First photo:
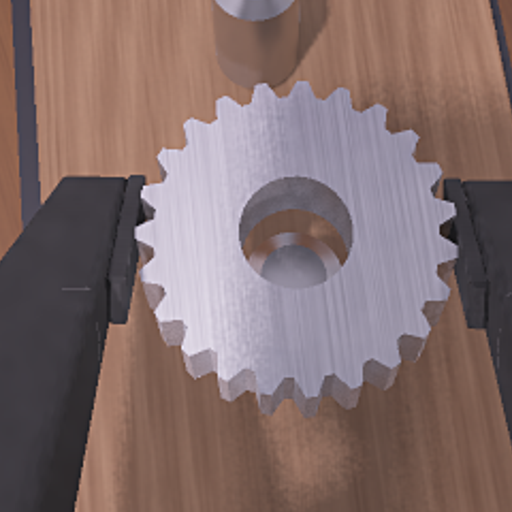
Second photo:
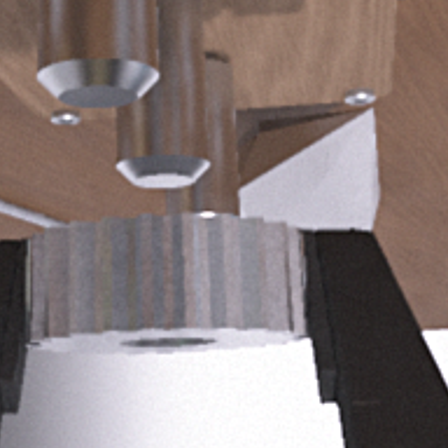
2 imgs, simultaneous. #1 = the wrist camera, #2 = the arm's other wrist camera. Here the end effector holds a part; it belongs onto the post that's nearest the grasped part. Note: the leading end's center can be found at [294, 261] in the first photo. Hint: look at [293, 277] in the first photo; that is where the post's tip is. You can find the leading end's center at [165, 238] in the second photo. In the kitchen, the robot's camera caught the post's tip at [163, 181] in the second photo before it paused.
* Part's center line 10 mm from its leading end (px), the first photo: [295, 235]
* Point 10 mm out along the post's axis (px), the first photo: [294, 252]
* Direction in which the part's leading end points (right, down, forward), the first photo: [0.05, 0.45, 0.89]
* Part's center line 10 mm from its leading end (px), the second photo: [167, 330]
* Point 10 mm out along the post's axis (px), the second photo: [166, 270]
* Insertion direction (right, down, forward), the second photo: [-0.03, -0.92, 0.39]
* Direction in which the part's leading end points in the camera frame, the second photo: [-0.03, -0.92, 0.39]
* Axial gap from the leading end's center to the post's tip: 7 mm
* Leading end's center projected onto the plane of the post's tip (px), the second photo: [163, 181]
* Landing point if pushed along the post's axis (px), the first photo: [293, 277]
